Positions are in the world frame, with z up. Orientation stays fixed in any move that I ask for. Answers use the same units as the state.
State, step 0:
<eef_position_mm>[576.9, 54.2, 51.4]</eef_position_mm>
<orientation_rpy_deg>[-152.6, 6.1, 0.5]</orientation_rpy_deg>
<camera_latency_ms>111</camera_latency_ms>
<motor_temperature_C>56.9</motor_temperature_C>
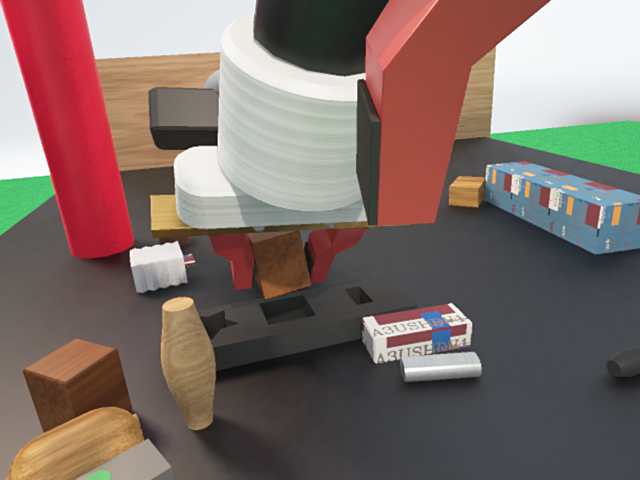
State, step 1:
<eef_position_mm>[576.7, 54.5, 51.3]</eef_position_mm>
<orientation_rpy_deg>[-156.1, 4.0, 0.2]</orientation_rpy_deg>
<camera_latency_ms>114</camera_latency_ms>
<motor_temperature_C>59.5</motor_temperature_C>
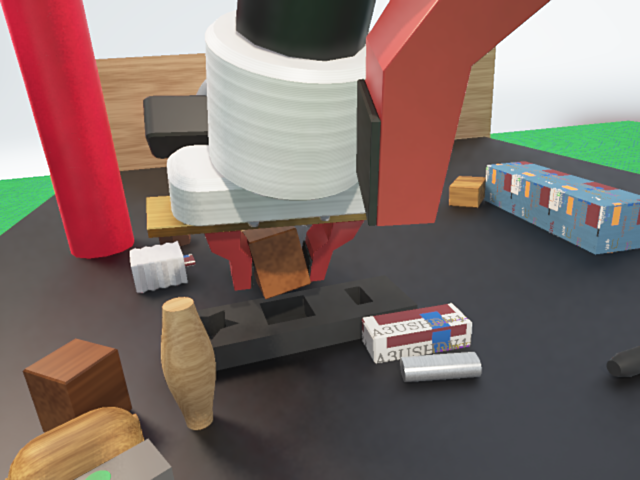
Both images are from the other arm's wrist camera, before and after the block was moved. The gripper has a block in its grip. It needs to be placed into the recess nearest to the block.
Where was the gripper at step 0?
[576.9, 54.2, 51.4]
